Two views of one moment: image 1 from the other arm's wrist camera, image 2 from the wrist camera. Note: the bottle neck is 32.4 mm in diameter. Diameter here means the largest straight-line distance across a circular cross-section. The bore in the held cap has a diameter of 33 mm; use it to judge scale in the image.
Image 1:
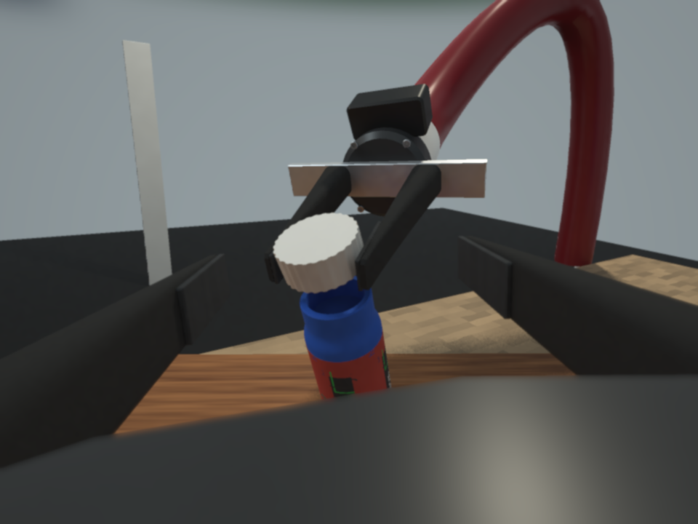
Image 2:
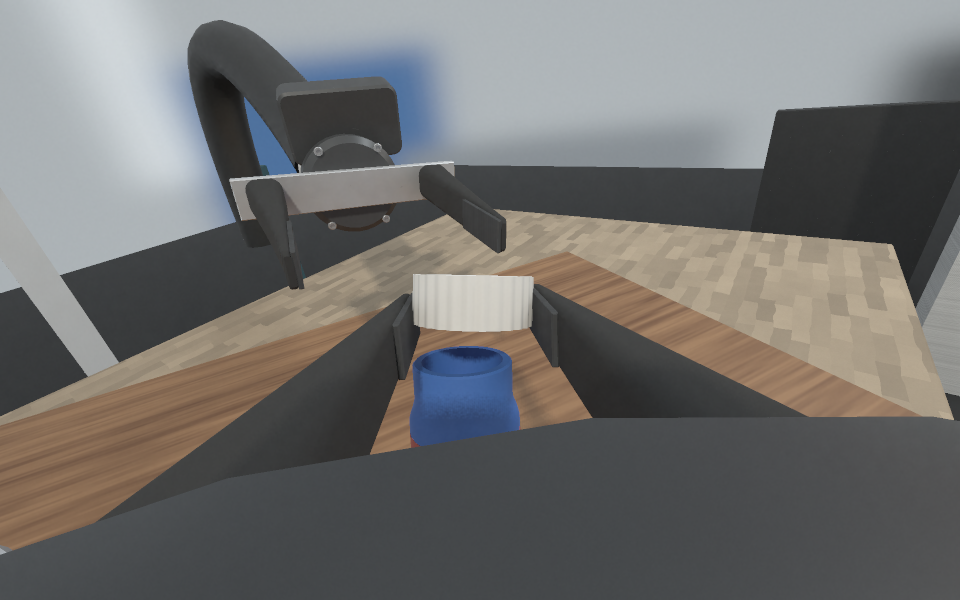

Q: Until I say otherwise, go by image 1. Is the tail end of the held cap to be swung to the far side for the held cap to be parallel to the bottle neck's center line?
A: Yes
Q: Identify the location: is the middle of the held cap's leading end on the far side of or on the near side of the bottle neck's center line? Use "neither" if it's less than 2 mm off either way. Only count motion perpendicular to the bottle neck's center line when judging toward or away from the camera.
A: Far side
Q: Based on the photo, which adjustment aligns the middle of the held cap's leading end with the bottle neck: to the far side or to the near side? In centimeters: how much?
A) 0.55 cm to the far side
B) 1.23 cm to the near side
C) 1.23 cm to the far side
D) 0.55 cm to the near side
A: D
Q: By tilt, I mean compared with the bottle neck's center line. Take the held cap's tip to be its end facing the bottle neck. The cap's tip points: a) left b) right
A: b
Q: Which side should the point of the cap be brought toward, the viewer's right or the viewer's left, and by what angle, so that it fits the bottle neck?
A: The viewer's left, 6°
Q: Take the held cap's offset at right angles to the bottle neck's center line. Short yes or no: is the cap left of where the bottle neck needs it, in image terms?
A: Yes
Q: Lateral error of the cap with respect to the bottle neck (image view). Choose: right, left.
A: Left
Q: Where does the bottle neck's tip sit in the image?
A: (335, 294)
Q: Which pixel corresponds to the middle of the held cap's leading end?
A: (325, 264)
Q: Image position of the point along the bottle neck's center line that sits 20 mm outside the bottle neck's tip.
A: (326, 256)
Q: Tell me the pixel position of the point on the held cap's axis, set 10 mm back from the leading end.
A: (318, 246)
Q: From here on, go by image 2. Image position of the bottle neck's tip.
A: (462, 359)
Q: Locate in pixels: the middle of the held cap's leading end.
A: (472, 323)
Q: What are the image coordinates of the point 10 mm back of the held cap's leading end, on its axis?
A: (473, 290)
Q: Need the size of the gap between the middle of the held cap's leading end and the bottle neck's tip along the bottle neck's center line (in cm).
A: 1.31 cm
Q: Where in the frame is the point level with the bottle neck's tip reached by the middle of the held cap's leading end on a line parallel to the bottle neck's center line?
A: (474, 363)
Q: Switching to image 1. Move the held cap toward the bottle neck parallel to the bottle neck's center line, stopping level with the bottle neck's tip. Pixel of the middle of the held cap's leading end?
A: (330, 288)
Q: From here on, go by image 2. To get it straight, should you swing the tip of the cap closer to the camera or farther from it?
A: farther
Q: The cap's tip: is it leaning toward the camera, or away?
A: toward
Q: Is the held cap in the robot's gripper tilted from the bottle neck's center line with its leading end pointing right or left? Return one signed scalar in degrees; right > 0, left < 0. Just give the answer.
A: -4
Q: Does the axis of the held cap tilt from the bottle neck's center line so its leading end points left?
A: Yes
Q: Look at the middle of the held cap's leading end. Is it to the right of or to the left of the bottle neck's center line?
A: Right
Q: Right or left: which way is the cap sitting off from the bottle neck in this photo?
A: right
